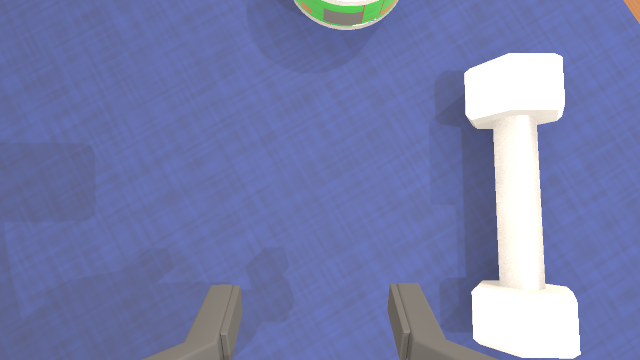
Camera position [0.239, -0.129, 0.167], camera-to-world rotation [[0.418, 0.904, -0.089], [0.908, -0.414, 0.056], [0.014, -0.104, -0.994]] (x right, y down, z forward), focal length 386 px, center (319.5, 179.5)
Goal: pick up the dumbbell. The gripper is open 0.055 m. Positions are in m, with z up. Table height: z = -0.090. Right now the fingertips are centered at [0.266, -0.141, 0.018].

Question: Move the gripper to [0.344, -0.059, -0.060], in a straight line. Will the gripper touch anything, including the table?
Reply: Yes.
